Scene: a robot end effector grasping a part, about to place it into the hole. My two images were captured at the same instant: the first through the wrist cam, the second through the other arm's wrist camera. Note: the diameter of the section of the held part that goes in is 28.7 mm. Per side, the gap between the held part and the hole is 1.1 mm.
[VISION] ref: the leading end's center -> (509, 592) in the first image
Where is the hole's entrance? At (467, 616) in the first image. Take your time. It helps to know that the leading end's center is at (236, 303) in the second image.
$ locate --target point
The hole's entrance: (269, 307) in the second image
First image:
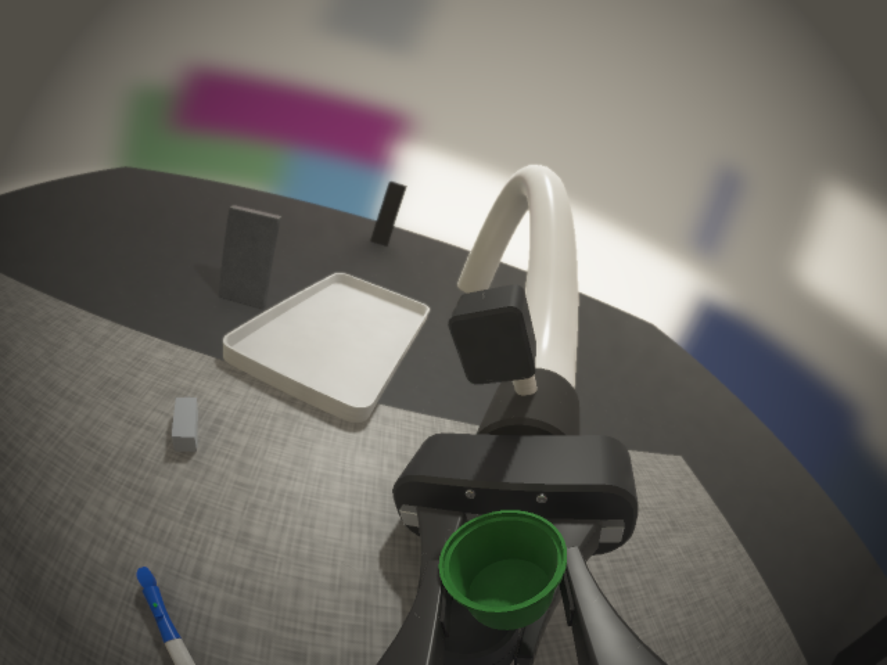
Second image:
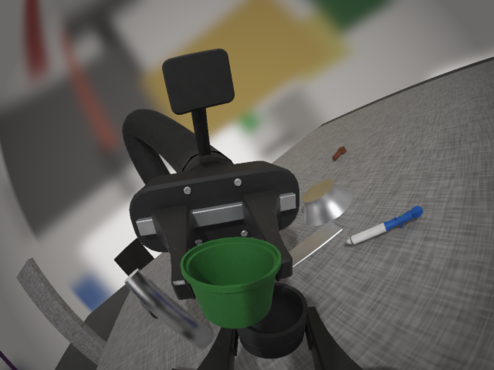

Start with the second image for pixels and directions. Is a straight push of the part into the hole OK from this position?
No. Swing the part's tail end 2.9 deg left and 6.2 deg closer to the camera, pivoting on its leading end. Move the part 0.0143 m right and 0.0045 m farther from the camera. Then slide it straight in.
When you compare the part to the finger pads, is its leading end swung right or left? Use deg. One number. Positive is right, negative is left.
-3.8
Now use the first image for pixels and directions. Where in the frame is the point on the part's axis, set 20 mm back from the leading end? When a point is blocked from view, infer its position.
(503, 561)
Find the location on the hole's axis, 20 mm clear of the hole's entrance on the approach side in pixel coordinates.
(460, 586)
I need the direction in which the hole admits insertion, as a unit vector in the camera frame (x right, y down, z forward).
[0.13, 0.96, 0.25]
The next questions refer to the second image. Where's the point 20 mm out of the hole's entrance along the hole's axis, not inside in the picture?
(267, 277)
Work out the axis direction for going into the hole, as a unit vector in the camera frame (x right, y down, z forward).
[0.10, 0.96, 0.27]
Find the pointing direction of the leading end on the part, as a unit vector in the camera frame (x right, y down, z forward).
[0.06, 0.98, 0.17]
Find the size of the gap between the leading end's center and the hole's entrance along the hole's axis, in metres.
0.0113 m
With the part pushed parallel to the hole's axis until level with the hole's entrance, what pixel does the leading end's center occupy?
(239, 318)
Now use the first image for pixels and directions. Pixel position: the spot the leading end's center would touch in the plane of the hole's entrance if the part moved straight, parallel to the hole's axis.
(510, 608)
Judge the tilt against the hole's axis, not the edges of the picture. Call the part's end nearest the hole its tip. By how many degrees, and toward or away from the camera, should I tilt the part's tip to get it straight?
5.3 degrees, toward the camera.
